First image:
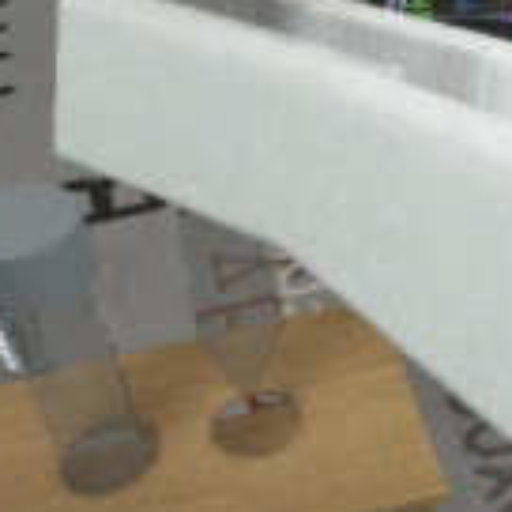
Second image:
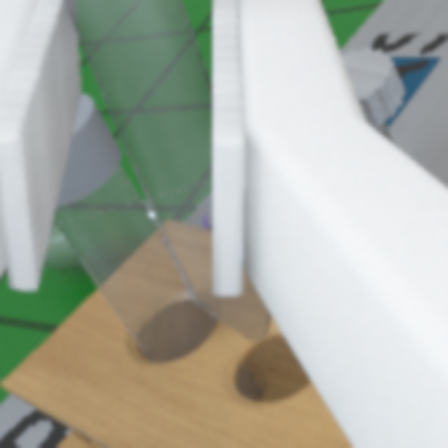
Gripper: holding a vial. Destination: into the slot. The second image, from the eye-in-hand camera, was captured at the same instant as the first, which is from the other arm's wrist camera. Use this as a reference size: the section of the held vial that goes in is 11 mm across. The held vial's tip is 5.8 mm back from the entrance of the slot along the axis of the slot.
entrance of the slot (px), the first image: x=255, y=419
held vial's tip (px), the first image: x=246, y=387
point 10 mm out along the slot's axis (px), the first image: x=241, y=362
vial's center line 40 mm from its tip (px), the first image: x=210, y=91
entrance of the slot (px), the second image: x=275, y=362
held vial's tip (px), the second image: x=257, y=333
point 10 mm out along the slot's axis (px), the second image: x=244, y=311
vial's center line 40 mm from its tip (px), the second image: x=149, y=68
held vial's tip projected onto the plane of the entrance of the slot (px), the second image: x=275, y=361
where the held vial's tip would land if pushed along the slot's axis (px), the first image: x=254, y=419

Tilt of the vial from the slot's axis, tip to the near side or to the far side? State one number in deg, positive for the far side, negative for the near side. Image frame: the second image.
3

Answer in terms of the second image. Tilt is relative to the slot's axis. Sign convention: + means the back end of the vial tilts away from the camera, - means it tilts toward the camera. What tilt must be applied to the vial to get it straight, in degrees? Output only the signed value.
+3

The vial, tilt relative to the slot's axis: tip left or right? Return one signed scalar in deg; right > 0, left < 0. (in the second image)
-6

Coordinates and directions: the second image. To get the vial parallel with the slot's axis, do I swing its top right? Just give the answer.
no

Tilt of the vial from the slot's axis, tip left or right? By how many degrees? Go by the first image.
left, 5 deg

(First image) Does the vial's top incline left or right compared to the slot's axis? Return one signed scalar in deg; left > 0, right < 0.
-5
